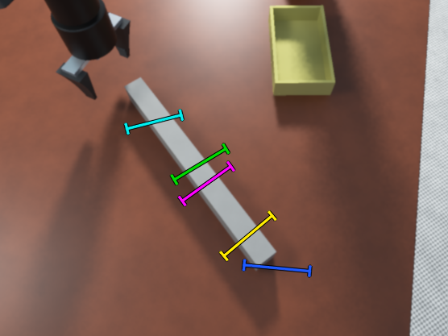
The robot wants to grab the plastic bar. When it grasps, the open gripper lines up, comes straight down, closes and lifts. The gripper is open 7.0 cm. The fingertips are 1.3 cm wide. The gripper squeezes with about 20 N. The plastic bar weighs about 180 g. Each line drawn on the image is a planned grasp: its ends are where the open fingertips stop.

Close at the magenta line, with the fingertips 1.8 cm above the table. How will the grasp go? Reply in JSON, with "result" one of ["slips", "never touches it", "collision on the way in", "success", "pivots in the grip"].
{"result": "success"}
